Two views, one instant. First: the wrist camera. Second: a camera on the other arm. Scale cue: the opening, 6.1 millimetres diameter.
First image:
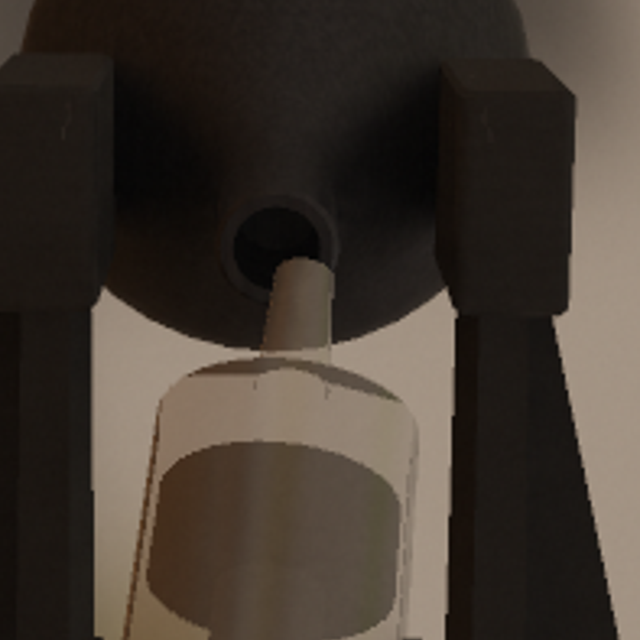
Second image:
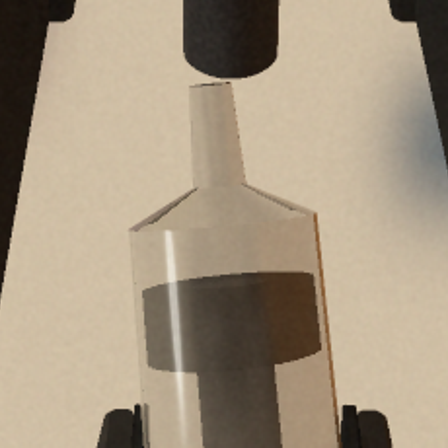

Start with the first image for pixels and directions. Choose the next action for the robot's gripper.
Tilt the gripped syringe's tail end 6.6 degrees to the right and 36.5 degrees nearer to the camera, pivoting on its leading end. Shift the gripped syringe 1.8 mm to the left and 1.1 mm nearer to the camera. Then guide it straight in.
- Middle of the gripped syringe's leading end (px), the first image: (304, 275)
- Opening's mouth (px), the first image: (276, 248)
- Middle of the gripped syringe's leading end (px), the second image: (210, 84)
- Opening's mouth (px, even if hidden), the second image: (230, 55)
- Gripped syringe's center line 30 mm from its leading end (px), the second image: (241, 433)
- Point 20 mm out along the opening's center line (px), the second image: (229, 227)
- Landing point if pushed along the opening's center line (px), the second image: (210, 61)
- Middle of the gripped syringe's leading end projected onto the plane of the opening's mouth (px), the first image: (303, 263)

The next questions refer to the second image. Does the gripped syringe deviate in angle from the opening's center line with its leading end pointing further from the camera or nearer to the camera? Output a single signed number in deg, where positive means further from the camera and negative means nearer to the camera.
36.7
